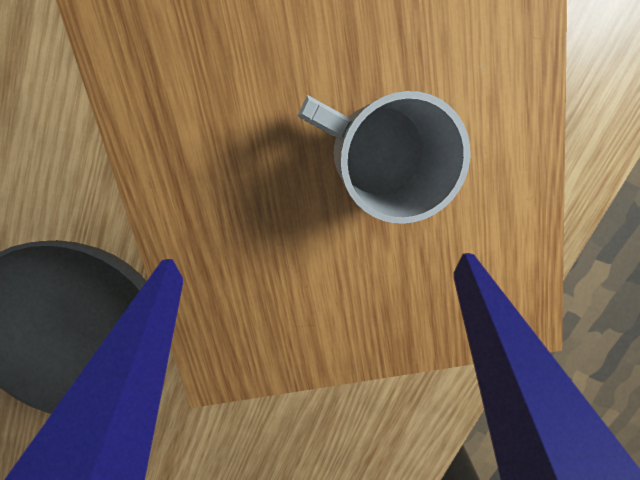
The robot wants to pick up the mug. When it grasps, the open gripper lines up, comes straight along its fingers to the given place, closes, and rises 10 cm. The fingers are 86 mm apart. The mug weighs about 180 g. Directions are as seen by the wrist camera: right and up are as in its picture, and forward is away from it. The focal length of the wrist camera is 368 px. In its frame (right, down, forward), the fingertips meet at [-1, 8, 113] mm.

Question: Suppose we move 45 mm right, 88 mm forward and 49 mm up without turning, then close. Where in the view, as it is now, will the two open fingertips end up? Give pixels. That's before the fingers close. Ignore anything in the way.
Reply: [321, 166] and [478, 163]

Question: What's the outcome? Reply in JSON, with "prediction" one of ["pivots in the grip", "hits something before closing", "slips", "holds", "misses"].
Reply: {"prediction": "holds"}

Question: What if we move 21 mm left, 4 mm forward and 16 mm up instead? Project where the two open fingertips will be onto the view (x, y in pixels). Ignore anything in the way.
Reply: [115, 218] and [386, 212]

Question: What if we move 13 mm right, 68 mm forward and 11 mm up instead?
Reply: [256, 234] and [432, 231]
